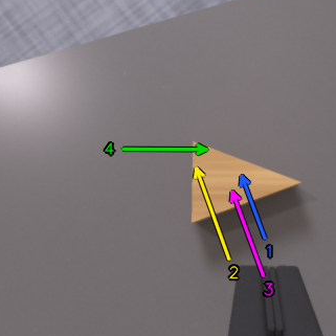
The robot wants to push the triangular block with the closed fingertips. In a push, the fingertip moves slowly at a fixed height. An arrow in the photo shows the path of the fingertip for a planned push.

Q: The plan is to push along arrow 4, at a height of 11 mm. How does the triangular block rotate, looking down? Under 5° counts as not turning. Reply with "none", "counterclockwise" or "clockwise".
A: clockwise
